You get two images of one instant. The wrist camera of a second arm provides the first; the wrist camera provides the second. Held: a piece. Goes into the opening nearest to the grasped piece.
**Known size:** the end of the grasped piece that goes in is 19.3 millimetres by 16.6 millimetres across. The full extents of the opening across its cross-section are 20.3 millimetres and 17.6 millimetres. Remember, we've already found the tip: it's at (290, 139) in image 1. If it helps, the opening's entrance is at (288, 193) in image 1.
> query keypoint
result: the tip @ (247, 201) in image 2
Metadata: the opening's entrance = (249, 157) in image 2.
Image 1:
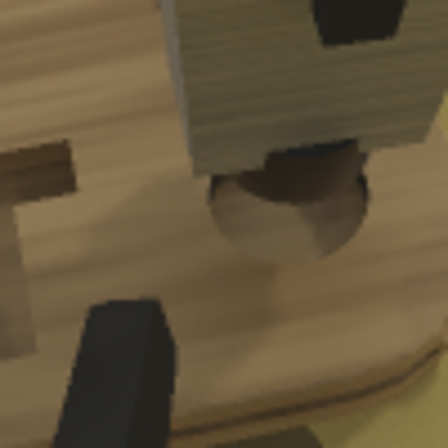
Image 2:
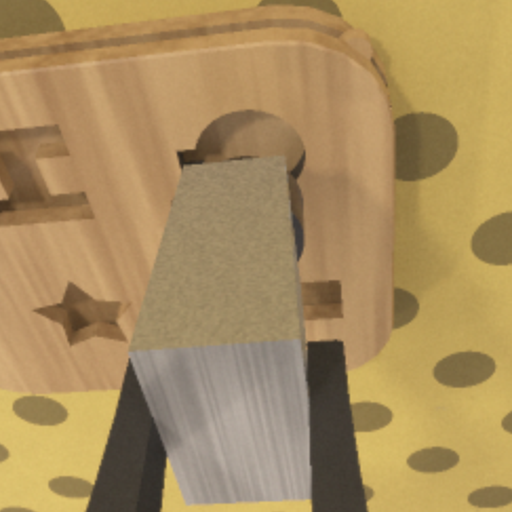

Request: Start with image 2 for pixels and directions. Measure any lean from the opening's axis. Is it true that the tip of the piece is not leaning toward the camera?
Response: Yes
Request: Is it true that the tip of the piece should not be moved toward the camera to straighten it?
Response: No
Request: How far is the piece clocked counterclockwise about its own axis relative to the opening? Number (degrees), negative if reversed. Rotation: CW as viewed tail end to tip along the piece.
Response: 0.0
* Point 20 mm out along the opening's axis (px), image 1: (287, 88)
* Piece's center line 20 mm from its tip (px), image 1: (305, 20)
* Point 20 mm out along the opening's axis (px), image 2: (245, 245)
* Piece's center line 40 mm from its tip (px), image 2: (236, 417)
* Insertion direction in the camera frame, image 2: [0.03, -0.76, 0.64]
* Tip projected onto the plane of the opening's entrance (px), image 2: (249, 156)
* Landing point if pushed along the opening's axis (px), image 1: (291, 193)
